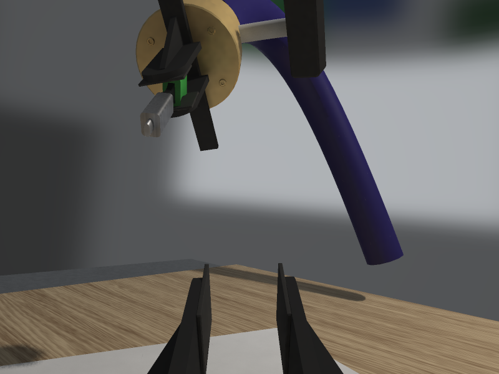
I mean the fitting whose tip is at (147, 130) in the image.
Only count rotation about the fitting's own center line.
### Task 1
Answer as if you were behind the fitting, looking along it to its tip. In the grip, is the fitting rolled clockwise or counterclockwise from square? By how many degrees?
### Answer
15° counterclockwise
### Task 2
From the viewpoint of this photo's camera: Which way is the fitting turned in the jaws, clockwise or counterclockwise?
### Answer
Clockwise
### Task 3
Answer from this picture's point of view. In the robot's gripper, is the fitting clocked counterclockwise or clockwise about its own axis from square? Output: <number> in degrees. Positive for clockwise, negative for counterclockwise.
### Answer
15
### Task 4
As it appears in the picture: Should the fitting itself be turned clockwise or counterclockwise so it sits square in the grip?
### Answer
Counterclockwise
